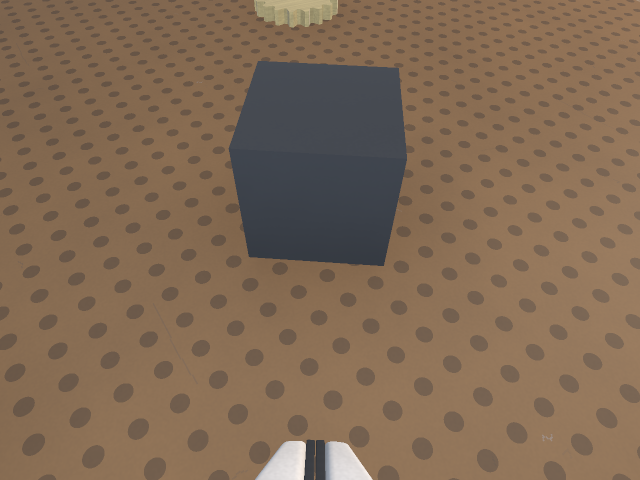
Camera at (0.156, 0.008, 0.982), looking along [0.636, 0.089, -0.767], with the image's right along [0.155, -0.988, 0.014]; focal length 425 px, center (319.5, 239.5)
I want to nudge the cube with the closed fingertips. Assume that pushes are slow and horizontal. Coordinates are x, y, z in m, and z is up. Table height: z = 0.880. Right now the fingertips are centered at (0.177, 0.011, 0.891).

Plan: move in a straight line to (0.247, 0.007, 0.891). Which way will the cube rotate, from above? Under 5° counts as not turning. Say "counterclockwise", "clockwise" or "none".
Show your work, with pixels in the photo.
The push goes from (315, 450) to (363, 204).
In the photo, it goes mostly up.
The center of mass is at (321, 164). Projected to the push's height, it's at (321, 187).
The push's line passes right of the center of mass.
Pushing up, right of the center of mass, turns it counterclockwise.
Answer: counterclockwise
